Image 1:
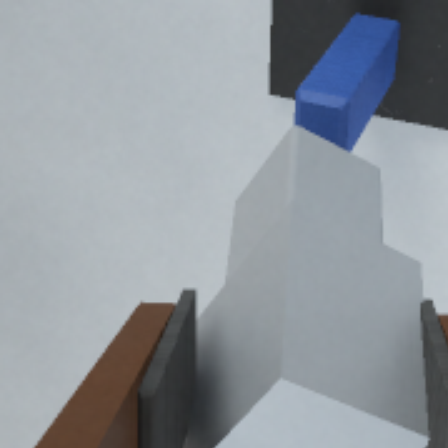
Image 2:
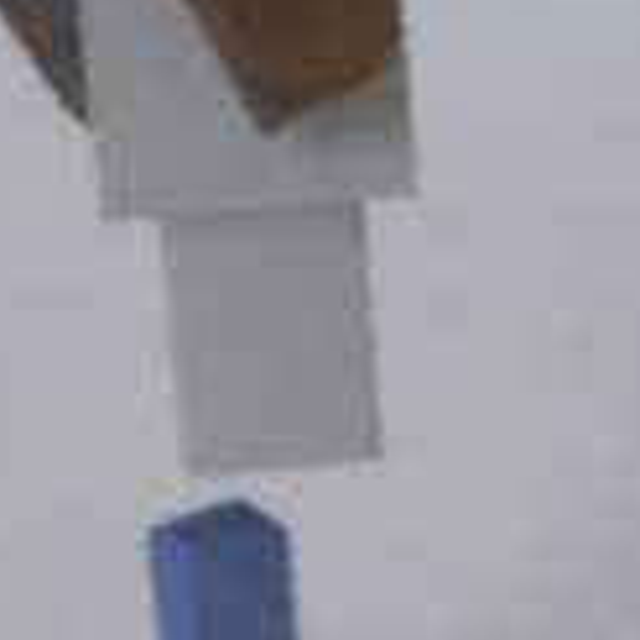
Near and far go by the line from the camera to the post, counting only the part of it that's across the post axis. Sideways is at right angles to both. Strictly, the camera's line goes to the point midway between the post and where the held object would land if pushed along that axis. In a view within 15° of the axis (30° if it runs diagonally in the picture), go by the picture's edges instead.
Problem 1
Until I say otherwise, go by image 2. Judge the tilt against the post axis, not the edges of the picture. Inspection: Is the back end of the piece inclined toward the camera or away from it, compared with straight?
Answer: The back end is inclined 18° away from the camera.

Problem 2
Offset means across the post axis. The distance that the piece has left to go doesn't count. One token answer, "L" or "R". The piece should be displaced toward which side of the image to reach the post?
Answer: L

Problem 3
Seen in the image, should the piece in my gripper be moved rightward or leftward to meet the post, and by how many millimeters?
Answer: Leftward, 7.2 mm

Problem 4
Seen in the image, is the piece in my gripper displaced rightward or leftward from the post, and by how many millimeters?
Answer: Rightward, 7.2 mm

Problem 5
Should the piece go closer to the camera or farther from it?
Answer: Closer

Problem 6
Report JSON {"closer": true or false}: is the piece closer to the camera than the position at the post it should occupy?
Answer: {"closer": false}

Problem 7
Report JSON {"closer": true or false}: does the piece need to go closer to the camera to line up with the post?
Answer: {"closer": true}
